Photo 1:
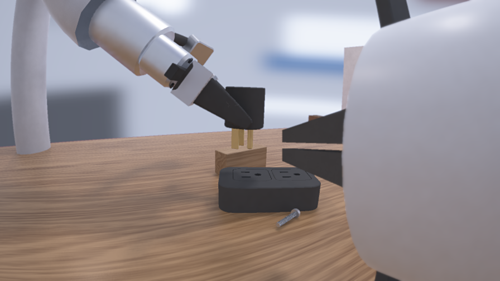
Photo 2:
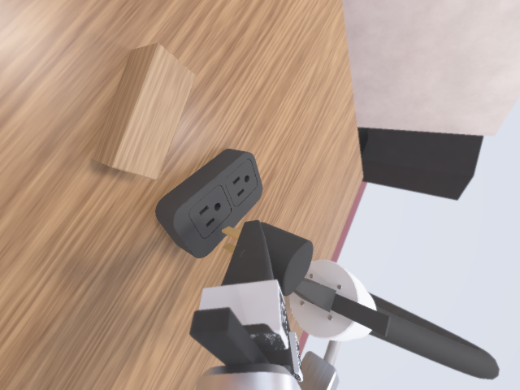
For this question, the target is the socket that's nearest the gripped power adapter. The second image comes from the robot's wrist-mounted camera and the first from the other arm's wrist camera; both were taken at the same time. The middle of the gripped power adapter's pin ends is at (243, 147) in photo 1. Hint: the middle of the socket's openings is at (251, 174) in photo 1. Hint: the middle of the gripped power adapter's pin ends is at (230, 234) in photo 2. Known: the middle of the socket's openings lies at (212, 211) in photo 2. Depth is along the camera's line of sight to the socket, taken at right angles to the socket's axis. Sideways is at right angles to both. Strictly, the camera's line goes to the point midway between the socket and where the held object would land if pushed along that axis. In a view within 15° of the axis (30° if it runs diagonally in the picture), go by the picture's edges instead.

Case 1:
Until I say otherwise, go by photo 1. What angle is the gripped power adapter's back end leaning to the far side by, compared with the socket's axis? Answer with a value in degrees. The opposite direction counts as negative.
-0.8
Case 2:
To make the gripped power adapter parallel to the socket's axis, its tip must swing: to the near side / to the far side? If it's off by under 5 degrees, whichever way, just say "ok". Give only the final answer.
ok
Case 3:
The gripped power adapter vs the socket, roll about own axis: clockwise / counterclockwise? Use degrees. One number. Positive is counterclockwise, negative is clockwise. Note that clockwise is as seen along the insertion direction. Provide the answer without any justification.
-22.7
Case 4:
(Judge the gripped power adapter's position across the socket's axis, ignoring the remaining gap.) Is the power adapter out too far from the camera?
No
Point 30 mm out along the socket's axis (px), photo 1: (252, 141)
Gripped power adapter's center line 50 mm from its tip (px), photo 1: (245, 88)
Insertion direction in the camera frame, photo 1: [-0.04, 0.98, 0.20]
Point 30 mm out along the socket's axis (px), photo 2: (242, 225)
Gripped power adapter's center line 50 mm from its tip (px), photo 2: (297, 266)
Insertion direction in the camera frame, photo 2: [-0.79, -0.25, 0.57]
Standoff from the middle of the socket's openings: 25.4 mm
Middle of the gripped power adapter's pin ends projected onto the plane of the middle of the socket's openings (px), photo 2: (206, 222)
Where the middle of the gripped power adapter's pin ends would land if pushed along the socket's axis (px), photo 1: (242, 175)
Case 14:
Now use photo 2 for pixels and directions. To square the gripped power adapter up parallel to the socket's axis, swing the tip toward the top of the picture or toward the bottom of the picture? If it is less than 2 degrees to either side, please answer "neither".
neither
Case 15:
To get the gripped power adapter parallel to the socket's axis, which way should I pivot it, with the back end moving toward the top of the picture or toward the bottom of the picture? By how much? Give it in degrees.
Up, 0.2 degrees
